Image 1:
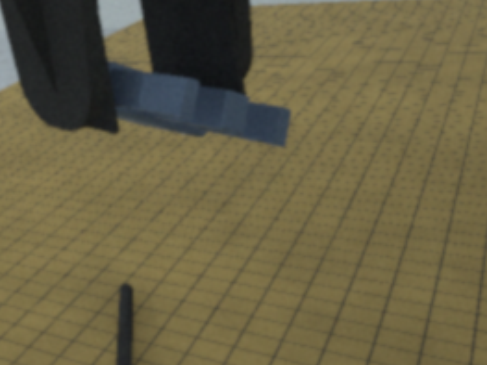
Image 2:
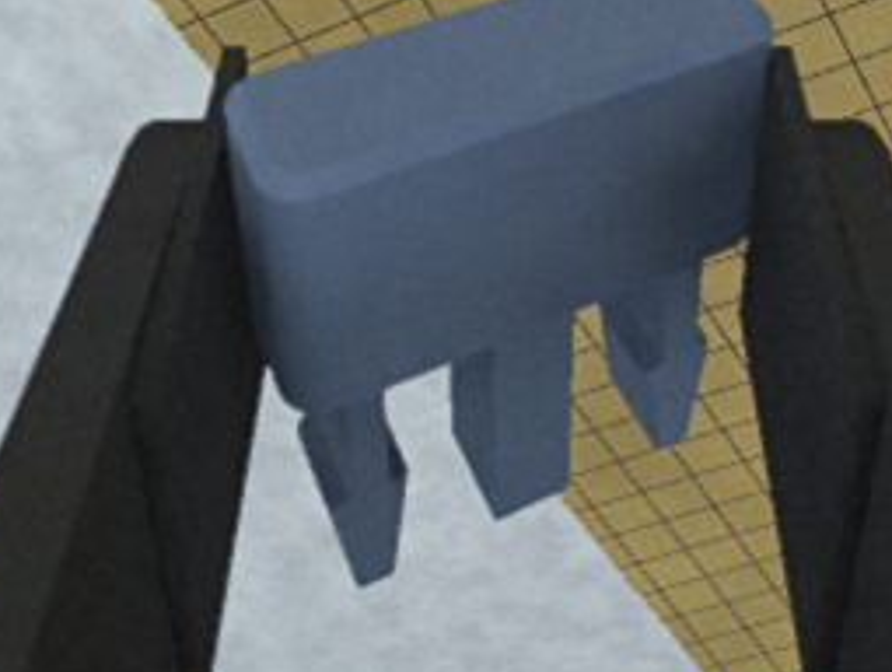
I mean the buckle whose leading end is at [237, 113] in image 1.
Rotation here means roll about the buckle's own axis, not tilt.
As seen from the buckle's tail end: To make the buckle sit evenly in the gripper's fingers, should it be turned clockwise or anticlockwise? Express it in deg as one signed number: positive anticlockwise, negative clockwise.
-26

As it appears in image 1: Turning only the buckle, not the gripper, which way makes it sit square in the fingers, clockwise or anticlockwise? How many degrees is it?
26° anticlockwise

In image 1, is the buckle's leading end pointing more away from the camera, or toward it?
Toward

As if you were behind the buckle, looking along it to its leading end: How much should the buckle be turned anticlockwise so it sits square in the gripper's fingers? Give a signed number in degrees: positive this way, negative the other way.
-26
